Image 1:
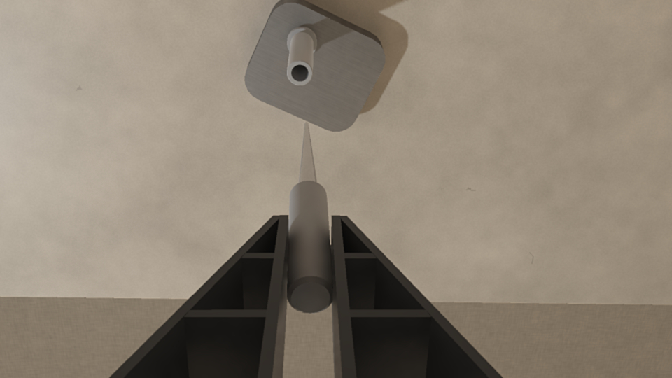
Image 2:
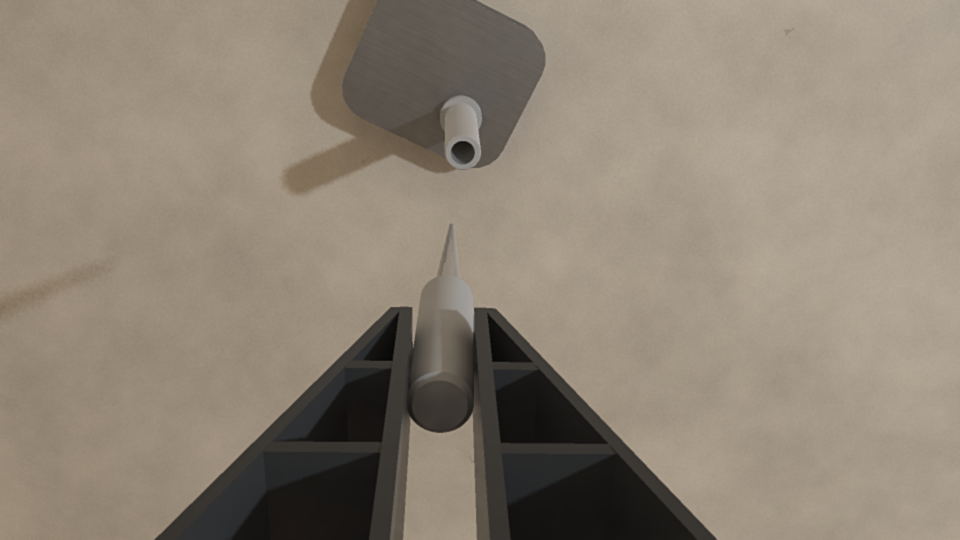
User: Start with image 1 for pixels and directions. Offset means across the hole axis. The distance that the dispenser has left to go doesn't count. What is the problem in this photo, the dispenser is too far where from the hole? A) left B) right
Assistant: B
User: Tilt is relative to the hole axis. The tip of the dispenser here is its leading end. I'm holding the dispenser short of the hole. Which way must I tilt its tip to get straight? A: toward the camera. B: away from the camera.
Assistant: B
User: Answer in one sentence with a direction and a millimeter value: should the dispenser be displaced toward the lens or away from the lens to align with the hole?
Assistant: It should be displaced 2.4 mm away from the lens.
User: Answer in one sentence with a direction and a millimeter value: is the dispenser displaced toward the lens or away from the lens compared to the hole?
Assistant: It is displaced 2.4 mm toward the lens.
